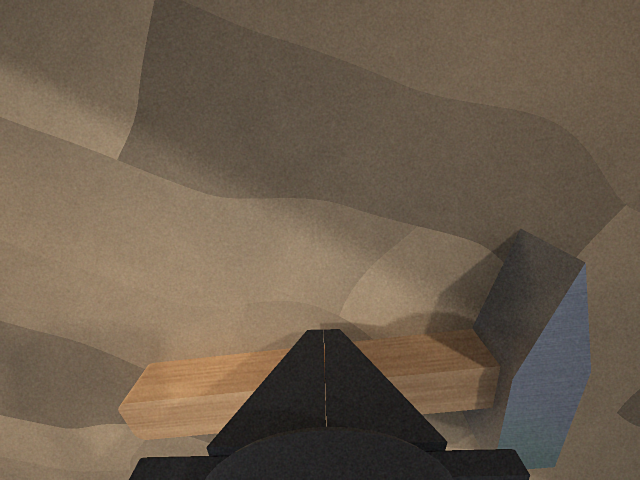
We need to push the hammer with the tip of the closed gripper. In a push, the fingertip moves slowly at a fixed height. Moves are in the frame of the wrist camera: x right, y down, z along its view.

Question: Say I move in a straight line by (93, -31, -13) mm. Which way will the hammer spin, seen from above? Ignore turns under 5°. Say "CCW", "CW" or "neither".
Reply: CW

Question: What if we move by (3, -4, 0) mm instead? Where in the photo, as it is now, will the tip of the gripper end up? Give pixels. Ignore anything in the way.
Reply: (330, 323)
